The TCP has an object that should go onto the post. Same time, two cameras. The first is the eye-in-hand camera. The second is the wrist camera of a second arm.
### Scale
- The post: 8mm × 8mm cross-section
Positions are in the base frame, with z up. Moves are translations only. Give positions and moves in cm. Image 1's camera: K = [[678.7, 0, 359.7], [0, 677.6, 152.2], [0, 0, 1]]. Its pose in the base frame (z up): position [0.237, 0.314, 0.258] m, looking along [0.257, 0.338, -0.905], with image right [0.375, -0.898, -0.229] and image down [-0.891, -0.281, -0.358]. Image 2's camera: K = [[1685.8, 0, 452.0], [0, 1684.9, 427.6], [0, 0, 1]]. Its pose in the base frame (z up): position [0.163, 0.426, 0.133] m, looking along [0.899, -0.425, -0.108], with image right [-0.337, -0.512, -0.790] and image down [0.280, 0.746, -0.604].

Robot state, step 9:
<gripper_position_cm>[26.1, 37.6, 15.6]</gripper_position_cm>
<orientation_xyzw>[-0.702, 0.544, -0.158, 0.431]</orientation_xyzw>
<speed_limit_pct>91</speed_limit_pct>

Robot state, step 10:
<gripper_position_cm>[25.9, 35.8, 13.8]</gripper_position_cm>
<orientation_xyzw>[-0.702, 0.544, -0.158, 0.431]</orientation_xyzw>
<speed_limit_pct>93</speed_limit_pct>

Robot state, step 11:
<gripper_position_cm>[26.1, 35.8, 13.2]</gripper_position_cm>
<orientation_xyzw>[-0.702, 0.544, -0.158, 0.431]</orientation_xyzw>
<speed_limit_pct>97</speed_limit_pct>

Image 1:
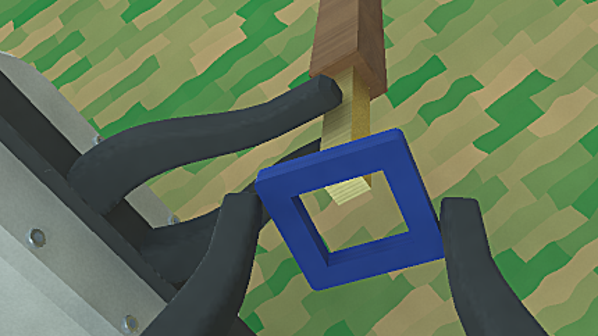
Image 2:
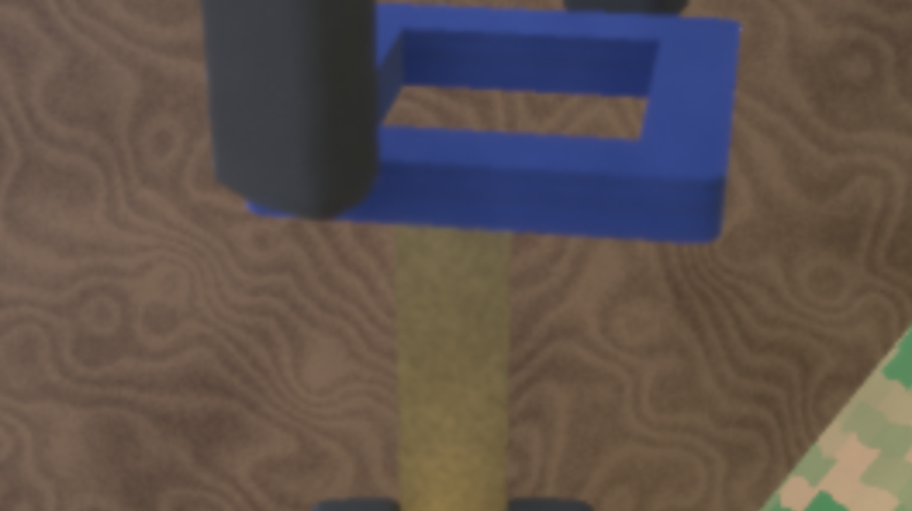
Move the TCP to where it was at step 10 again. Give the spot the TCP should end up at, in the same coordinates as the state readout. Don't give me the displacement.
[25.9, 35.8, 13.8]
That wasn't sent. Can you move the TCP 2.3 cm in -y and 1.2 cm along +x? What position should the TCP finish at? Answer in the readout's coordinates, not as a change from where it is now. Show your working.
Now at [26.1, 35.8, 13.2]
Move by [1.2, -2.3, 0.0]
x: 26.1 + 1.2 = 27.3
y: 35.8 - 2.3 = 33.5
z: 13.2 + 0.0 = 13.2
Final answer: [27.3, 33.5, 13.2]
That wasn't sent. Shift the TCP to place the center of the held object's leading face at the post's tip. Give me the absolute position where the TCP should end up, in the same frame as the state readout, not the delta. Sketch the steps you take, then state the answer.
Now at [26.1, 35.8, 13.2]
Move by [0.4, 0.4, 0.1]
x: 26.1 + 0.4 = 26.5
y: 35.8 + 0.4 = 36.2
z: 13.2 + 0.1 = 13.3
Final answer: [26.5, 36.2, 13.3]
